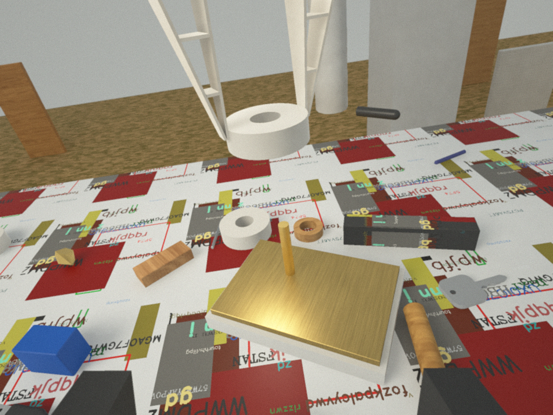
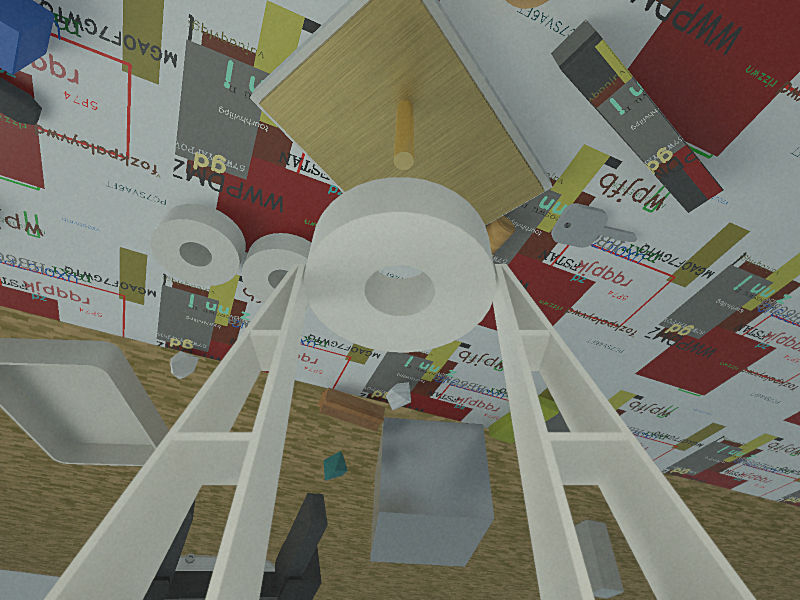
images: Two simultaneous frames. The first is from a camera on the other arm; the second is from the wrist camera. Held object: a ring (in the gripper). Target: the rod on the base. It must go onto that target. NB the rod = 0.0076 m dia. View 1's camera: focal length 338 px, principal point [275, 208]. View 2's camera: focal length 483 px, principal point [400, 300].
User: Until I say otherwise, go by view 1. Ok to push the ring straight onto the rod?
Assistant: Yes. It's lined up and straight, so push it straight on.
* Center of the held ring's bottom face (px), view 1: [268, 141]
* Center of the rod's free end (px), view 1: [283, 224]
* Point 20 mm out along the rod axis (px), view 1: [279, 200]
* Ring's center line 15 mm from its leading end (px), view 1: [265, 117]
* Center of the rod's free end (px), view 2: [403, 161]
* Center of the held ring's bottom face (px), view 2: [400, 254]
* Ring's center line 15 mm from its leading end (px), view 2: [399, 291]
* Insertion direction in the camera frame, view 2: [0.02, -0.70, 0.71]
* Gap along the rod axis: 60.1 mm
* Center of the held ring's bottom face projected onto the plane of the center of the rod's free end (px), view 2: [403, 151]
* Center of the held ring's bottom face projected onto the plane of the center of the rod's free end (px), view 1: [280, 221]
